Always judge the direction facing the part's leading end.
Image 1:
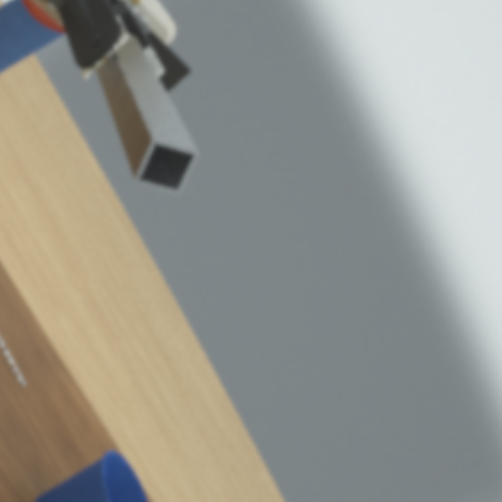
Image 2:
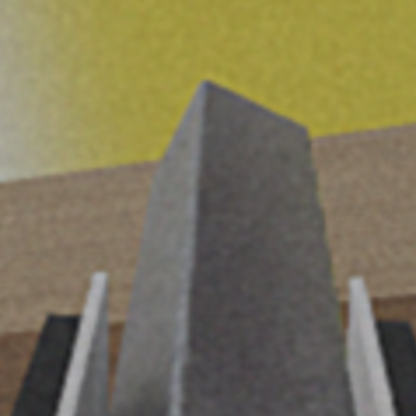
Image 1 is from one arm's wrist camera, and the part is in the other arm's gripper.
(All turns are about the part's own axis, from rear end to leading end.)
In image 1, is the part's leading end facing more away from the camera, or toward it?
toward
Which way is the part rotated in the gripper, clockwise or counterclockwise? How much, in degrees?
counterclockwise, 26°
